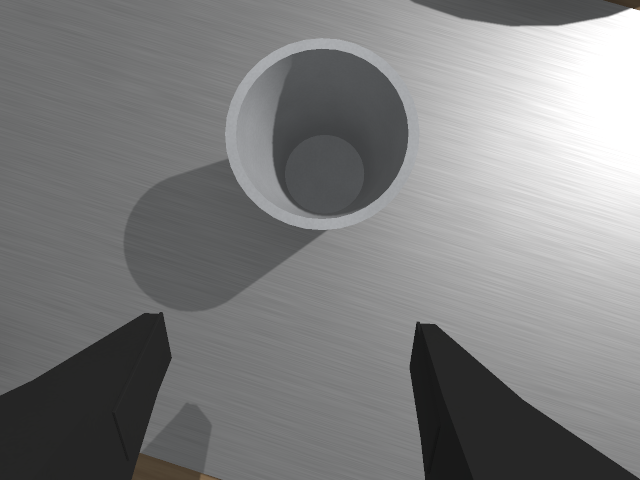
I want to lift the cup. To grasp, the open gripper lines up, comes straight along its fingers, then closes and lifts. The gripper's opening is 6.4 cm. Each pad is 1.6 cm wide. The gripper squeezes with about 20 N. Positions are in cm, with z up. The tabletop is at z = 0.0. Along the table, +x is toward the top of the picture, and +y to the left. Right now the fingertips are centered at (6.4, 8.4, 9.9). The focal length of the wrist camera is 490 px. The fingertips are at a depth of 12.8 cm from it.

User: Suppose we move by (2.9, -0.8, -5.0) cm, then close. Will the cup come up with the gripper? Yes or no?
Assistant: No
